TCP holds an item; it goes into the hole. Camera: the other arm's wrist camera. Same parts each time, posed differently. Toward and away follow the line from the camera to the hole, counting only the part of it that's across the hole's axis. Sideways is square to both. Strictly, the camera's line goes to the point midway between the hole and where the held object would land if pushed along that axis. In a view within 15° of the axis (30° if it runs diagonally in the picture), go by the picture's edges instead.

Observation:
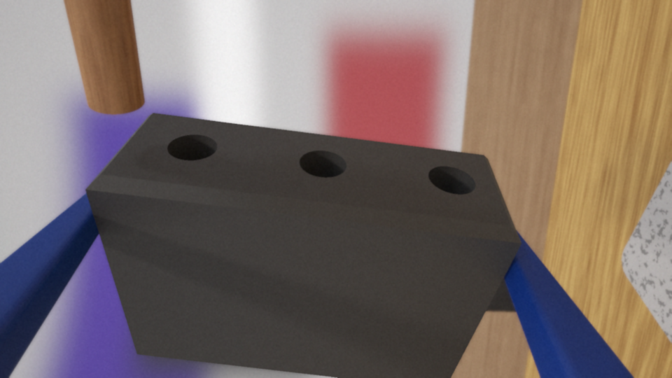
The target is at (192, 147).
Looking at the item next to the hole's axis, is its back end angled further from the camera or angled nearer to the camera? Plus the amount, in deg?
nearer, 1°
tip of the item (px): (116, 101)
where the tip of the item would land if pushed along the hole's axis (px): (127, 149)

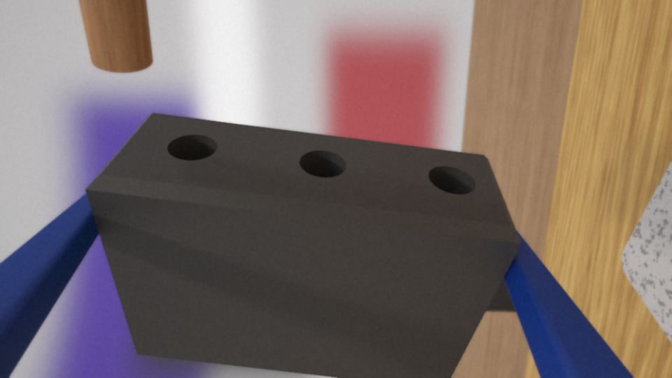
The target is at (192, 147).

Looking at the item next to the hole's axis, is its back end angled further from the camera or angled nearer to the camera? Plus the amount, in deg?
nearer, 3°
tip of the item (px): (122, 60)
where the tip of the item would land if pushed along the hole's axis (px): (141, 154)
